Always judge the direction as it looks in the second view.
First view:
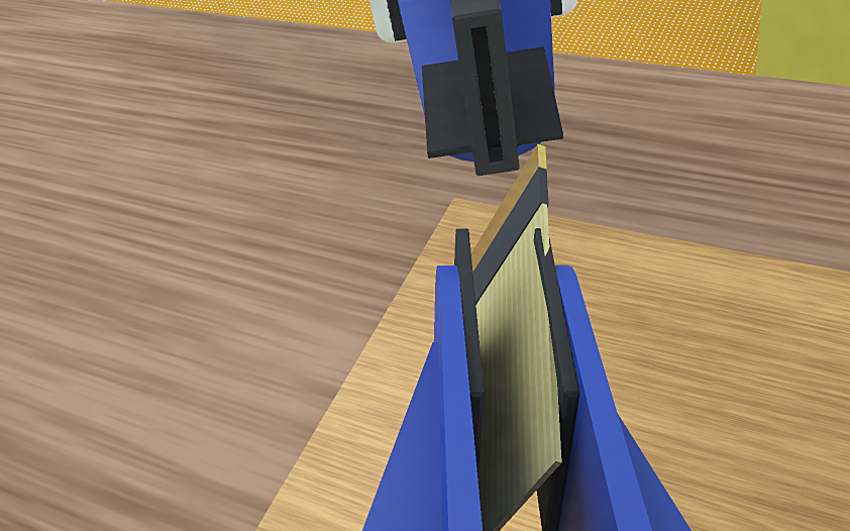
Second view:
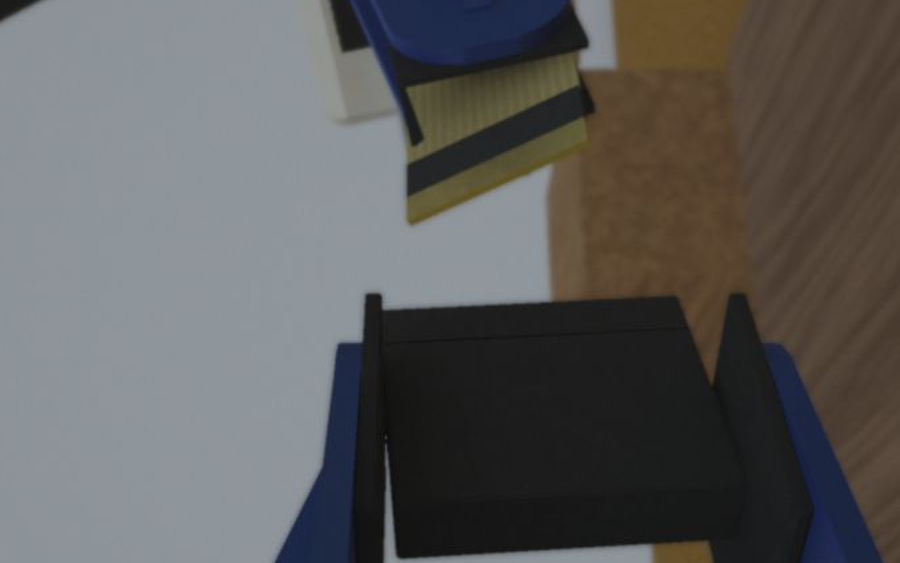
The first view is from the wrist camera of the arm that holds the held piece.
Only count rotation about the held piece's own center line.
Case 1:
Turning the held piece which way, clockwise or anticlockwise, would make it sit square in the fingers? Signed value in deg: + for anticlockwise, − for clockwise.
-20.0
